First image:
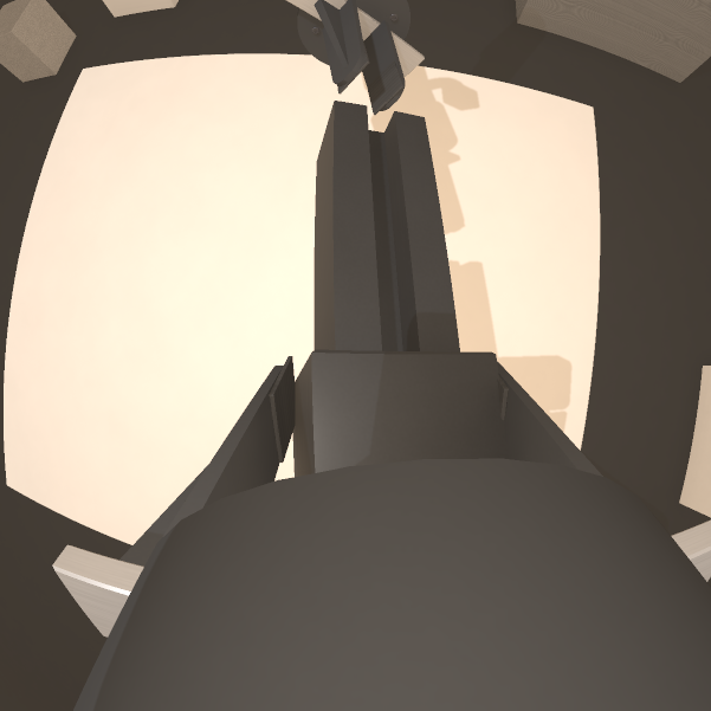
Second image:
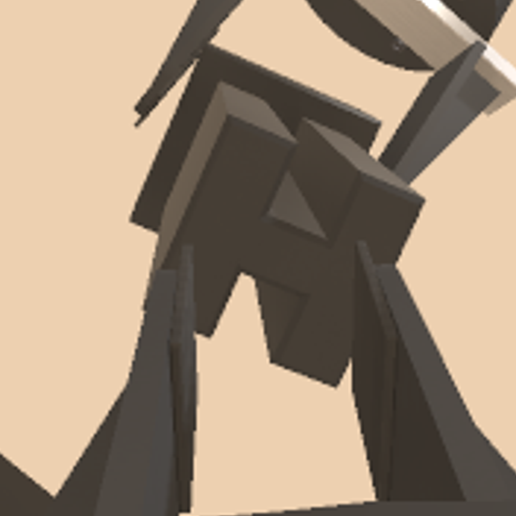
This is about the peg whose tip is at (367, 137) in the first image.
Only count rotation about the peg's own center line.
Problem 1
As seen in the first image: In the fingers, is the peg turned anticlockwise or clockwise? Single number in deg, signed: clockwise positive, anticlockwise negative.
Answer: 16.5
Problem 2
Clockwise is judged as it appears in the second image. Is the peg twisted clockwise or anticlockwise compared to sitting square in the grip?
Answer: anticlockwise
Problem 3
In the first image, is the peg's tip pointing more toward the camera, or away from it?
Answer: away
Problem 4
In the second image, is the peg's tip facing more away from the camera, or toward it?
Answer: toward
